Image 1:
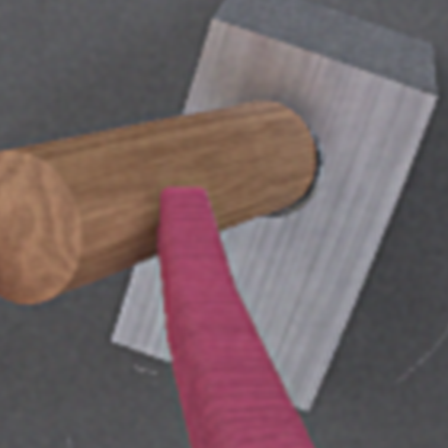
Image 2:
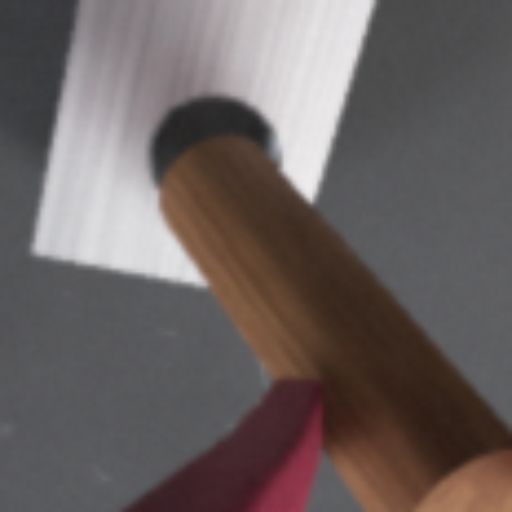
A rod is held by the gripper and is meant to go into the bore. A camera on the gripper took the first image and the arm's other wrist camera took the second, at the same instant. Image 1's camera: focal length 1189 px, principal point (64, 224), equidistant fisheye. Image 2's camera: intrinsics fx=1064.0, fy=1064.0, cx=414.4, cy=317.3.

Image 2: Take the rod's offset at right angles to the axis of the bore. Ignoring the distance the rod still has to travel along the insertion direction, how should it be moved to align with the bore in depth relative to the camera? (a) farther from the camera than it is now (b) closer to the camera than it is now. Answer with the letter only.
b

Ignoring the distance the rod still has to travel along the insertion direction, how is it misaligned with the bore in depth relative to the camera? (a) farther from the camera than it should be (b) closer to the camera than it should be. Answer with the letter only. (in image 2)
a

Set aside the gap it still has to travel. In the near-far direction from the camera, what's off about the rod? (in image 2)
It's too far from the camera.

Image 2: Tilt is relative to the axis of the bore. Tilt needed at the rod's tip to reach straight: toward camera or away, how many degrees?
Away, 13°

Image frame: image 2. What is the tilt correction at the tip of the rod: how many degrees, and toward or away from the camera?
13° away from the camera

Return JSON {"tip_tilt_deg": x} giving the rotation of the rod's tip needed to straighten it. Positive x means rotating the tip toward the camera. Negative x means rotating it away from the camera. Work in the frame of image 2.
{"tip_tilt_deg": -13}

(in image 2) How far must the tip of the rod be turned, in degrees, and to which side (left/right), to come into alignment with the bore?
17 degrees, right
